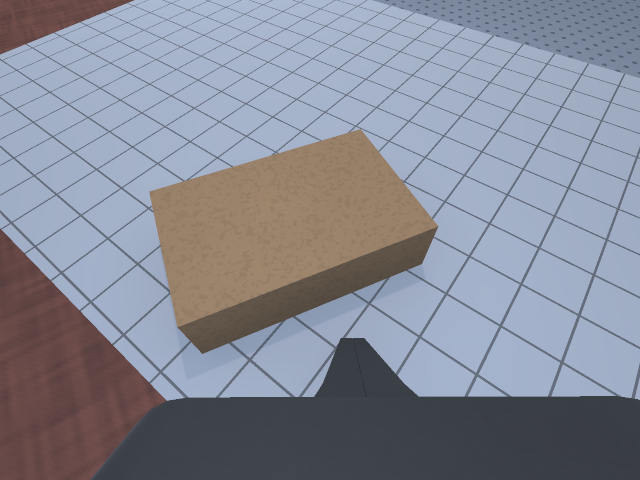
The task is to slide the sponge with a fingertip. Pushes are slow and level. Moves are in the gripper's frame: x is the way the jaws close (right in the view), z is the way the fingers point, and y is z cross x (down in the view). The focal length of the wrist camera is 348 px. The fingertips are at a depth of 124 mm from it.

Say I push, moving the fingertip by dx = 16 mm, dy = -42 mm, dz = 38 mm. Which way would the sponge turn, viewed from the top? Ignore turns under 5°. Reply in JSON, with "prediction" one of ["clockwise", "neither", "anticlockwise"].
{"prediction": "anticlockwise"}

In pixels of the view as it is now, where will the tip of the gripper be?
[381, 221]

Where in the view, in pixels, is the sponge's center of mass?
[290, 229]

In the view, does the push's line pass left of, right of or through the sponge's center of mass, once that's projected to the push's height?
Right of it

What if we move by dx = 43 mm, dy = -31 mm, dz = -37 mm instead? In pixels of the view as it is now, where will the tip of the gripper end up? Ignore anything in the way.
[544, 289]
